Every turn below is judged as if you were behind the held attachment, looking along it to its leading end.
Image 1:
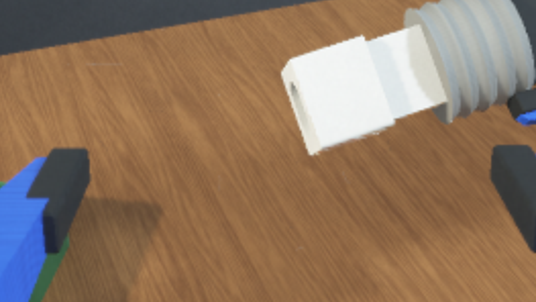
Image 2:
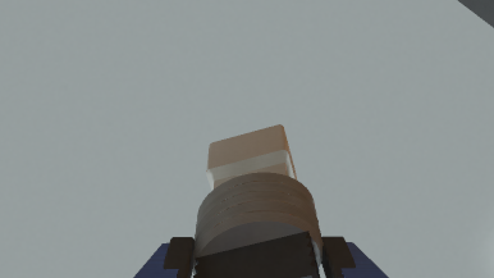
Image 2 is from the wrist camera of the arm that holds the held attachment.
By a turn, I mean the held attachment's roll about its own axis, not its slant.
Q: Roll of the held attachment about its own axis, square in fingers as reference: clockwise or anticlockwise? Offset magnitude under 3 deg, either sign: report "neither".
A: Anticlockwise
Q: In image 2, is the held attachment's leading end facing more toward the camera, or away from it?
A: Away
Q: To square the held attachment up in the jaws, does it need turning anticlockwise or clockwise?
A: Clockwise
